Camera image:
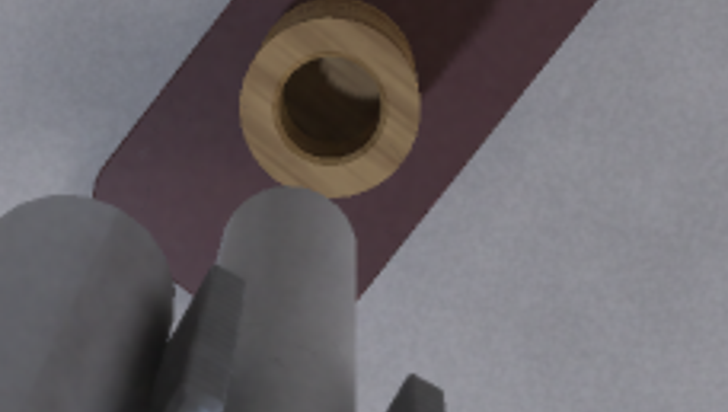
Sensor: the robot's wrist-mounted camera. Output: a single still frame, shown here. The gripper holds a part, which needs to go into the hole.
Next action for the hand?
Swing the part's back end 3° up in the image, pivoting on its tip. Shift the part 1.8 mm right and 3.1 mm up in the image. Then slide it straight in.
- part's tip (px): [288, 252]
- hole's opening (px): [329, 108]
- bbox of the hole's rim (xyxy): [278, 57, 381, 159]
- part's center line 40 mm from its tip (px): [269, 401]
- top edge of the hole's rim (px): [330, 57]
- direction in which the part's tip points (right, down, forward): [0.02, -0.18, 0.98]
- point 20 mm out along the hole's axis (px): [325, 132]
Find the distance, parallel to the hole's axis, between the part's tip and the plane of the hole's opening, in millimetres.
Hard to tell when looking along the axis: about 51 to 77 mm. A side view would help.
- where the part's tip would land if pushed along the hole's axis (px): [312, 138]
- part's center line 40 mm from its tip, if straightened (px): [263, 371]
